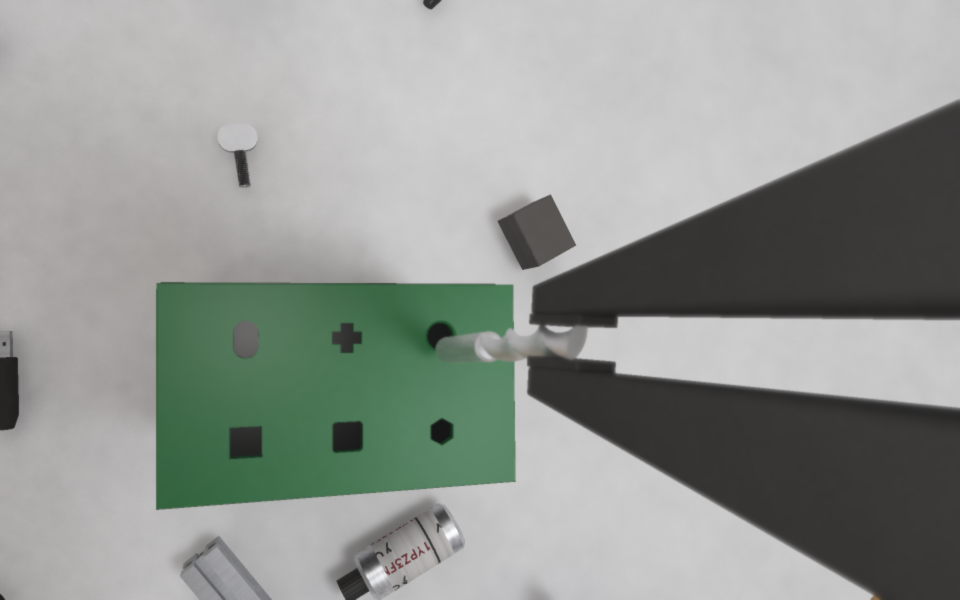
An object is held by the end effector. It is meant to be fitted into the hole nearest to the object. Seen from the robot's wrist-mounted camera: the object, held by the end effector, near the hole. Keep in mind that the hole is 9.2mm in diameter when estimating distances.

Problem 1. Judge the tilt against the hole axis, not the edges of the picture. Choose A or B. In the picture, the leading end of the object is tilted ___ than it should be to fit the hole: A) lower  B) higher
A

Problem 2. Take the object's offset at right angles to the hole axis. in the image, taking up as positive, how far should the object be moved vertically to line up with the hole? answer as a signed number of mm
+4.2 mm
